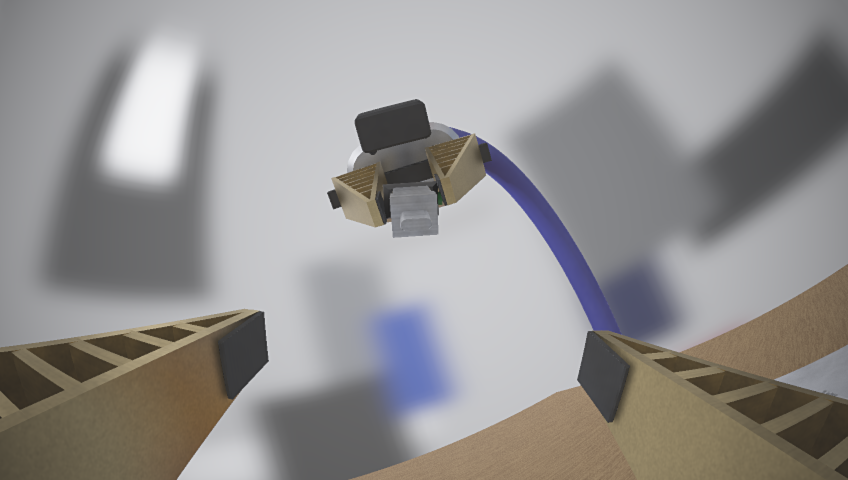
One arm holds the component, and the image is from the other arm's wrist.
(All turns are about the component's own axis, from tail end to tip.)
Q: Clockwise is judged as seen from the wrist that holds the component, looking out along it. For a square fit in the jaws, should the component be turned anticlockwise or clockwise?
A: clockwise
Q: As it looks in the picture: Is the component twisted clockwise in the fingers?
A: yes
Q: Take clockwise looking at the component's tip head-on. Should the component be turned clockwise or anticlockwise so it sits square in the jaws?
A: anticlockwise
